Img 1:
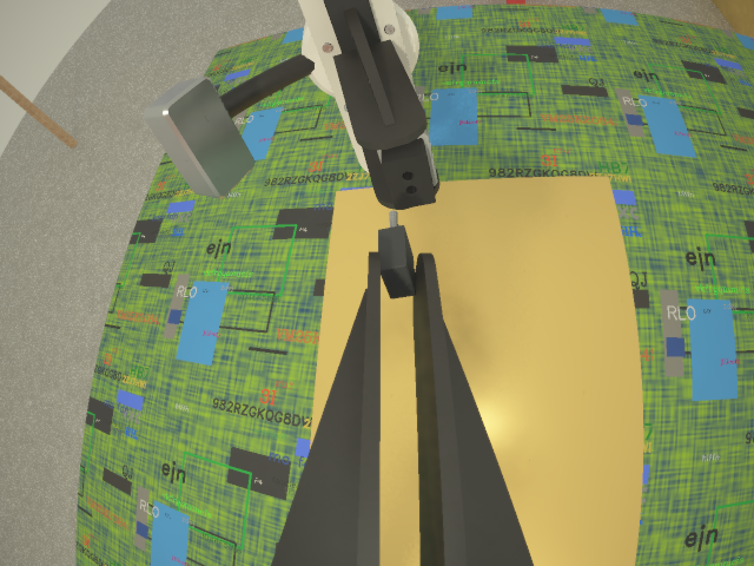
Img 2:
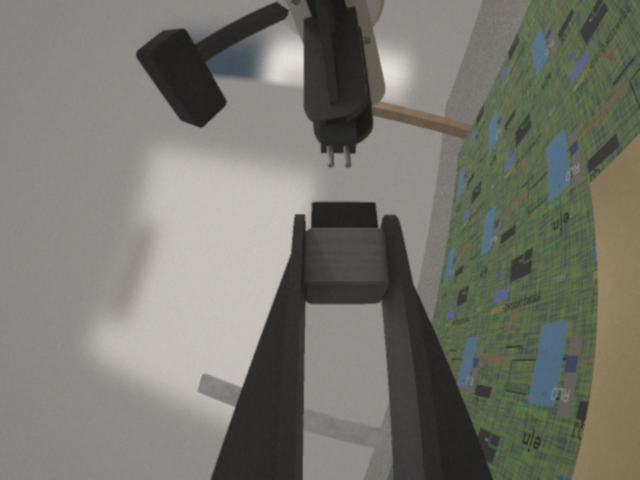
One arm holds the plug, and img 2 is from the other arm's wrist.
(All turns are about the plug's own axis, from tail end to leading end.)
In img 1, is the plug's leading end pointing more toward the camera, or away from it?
Away
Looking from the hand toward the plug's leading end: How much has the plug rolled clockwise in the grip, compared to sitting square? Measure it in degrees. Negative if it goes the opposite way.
-17
